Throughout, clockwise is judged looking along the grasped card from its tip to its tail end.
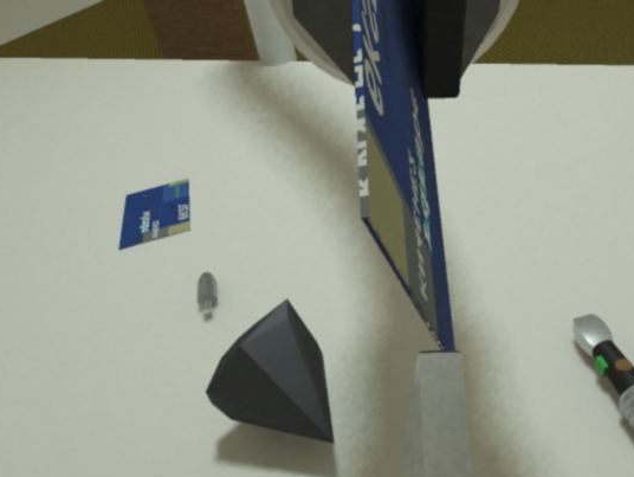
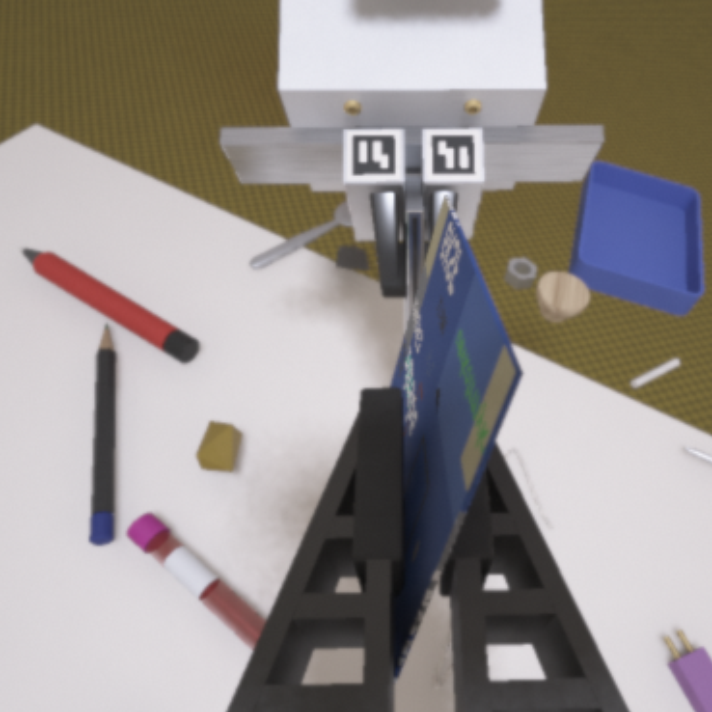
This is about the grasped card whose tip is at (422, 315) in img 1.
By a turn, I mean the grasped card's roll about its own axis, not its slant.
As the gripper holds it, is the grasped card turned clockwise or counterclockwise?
counterclockwise
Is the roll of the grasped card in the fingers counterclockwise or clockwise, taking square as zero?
counterclockwise
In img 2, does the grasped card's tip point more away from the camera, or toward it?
away
